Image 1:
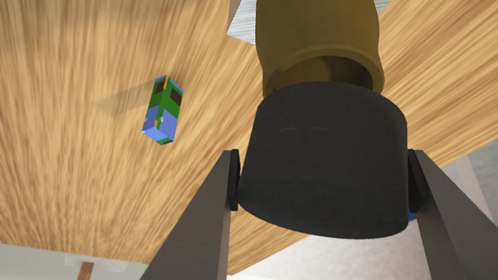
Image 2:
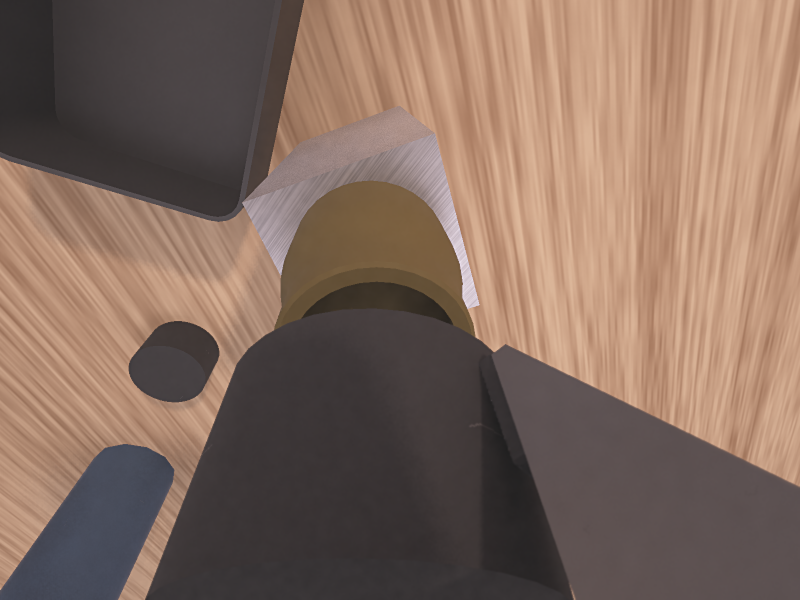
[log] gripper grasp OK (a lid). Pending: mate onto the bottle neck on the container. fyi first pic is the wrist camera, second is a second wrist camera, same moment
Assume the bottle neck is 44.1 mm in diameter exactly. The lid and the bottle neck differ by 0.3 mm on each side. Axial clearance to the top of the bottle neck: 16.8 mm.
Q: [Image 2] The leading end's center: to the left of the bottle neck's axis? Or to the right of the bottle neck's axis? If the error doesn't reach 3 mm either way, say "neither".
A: neither
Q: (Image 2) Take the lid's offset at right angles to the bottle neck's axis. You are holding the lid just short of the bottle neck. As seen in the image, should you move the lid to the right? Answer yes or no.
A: Yes
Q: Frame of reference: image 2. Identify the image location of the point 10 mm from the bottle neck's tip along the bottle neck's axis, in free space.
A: (377, 388)
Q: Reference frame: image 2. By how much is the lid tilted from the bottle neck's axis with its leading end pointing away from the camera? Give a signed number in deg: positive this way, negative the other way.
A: -11
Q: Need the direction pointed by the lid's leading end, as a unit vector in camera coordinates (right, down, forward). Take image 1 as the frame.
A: [0.21, -0.86, 0.47]
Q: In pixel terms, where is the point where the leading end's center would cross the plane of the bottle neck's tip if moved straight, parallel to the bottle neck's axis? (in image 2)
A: (371, 353)
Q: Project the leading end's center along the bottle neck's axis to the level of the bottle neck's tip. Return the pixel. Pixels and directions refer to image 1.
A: (322, 90)
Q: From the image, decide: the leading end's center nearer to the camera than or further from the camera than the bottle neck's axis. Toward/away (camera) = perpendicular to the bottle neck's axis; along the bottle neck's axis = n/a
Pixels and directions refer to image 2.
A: Nearer
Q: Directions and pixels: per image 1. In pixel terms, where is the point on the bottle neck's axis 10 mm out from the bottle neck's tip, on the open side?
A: (324, 114)
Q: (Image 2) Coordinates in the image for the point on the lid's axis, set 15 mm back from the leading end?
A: (369, 497)
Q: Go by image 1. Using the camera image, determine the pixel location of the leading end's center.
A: (327, 127)
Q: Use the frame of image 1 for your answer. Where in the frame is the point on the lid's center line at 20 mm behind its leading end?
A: (320, 182)
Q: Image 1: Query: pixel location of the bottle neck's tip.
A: (321, 93)
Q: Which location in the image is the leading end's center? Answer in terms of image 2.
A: (373, 410)
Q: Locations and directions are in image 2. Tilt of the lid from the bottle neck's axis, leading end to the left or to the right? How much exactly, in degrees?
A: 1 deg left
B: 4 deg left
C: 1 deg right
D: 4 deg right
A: D
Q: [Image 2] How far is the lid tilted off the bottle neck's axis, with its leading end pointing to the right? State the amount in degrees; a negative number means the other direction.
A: 4
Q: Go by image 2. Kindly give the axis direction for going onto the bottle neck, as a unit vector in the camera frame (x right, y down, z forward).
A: [-0.07, -0.48, 0.87]
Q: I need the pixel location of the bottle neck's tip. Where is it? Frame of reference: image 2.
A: (375, 356)
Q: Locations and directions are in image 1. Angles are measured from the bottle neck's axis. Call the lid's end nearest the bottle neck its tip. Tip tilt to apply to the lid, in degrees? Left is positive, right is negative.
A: +11°
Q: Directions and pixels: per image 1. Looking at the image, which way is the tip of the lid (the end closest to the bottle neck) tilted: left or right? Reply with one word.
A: right
